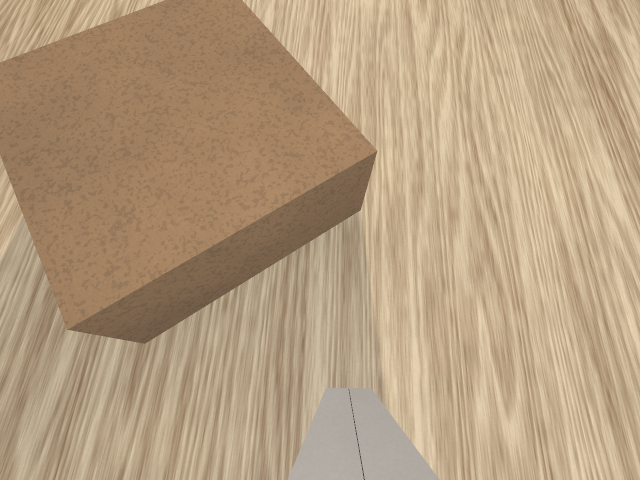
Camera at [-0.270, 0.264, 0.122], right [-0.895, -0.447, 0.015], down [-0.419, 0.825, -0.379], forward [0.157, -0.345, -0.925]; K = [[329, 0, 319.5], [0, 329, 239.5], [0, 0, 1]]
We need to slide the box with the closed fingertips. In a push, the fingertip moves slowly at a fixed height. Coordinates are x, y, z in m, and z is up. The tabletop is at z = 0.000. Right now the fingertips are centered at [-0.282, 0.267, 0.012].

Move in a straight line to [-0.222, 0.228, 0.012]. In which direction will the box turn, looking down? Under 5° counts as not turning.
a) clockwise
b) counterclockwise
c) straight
c

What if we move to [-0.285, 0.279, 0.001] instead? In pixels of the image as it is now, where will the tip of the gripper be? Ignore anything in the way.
[336, 443]

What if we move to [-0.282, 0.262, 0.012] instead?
[352, 388]

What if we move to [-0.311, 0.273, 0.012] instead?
[432, 476]
